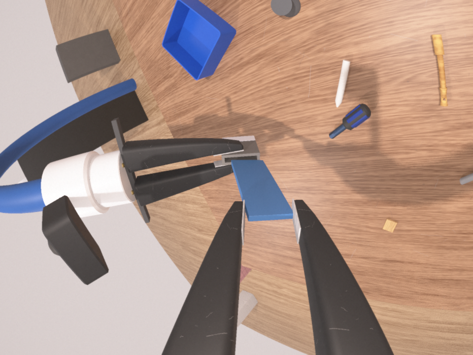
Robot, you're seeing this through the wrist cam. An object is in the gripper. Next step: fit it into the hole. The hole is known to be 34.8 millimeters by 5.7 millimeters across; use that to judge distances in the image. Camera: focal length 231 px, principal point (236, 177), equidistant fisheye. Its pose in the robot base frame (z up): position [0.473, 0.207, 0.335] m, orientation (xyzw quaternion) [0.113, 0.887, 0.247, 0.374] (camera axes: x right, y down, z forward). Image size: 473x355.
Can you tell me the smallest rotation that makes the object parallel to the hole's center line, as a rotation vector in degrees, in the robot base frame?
[2, 6, 1]
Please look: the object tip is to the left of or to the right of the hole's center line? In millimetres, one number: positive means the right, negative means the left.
5.9
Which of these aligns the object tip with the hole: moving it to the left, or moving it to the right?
Left
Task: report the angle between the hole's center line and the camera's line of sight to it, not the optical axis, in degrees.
25°
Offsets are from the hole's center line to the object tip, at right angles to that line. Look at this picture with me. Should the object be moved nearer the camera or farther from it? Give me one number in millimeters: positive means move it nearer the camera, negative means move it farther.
+3.5 mm
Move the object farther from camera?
No
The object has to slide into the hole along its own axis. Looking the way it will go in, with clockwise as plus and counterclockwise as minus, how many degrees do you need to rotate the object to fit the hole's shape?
-7°
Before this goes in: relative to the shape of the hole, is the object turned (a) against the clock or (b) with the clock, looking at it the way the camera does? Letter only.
b
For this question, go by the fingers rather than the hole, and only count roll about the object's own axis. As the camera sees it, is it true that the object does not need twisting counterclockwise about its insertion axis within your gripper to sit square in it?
No
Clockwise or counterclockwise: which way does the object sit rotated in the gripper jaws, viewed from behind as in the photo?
Clockwise
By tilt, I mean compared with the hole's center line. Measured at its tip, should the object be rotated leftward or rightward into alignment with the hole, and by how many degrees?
Rightward, 6°
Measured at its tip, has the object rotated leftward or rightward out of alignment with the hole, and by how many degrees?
Leftward, 6°
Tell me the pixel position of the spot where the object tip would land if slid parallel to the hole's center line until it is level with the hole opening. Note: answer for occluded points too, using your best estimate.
(246, 161)
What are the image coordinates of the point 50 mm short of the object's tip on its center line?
(257, 185)
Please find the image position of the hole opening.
(240, 159)
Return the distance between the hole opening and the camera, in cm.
24.6 cm
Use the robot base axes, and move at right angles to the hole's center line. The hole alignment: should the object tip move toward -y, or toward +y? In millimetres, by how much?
-y, 4.7 mm
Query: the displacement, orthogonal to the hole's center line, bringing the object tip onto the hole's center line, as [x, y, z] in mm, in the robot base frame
[3.4, -4.7, 3.7]
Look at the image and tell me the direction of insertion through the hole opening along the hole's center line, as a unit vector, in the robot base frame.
[0.65, -0.12, -0.75]
